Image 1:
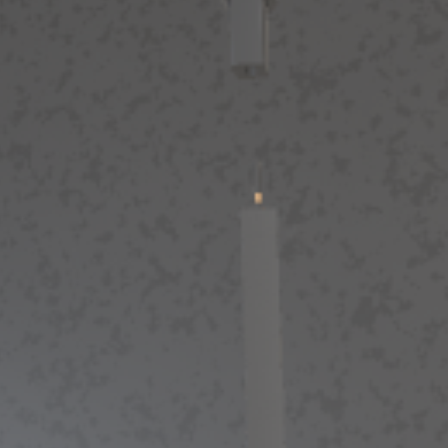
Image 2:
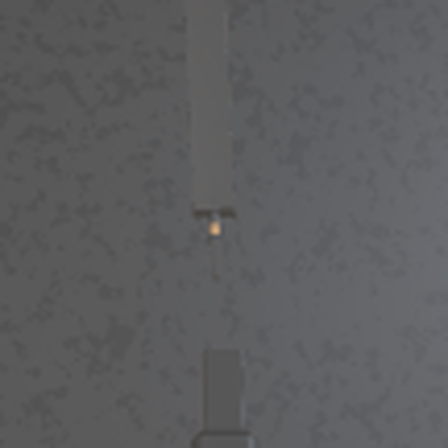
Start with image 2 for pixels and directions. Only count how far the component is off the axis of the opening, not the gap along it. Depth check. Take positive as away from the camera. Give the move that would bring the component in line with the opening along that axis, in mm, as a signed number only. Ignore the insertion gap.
-5.4
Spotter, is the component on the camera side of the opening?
No
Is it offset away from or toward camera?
Away
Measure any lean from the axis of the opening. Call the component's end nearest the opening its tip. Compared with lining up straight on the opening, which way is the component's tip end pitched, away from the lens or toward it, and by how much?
Away from the lens, 12°
